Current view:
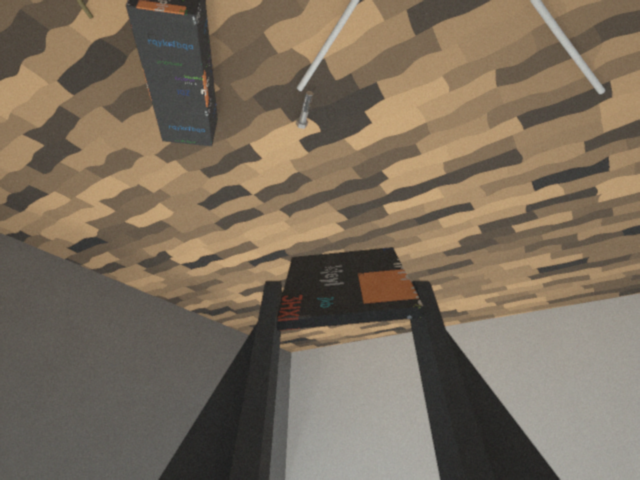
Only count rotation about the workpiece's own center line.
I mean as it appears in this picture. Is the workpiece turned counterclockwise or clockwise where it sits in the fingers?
Counterclockwise
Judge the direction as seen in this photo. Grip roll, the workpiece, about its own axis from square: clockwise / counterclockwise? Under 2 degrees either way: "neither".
Counterclockwise
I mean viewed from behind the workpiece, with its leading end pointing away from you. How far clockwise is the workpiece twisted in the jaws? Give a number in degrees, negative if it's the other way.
-6
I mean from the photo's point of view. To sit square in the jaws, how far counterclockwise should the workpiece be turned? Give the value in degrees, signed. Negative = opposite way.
-6
